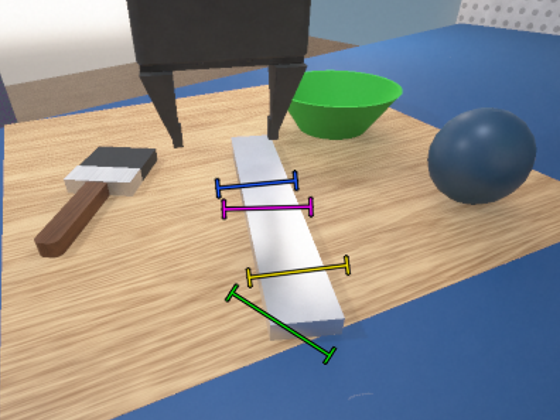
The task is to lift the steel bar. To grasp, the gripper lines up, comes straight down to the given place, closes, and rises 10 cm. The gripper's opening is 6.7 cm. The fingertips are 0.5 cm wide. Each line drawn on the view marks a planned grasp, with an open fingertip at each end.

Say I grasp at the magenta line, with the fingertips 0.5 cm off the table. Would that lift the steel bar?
Yes
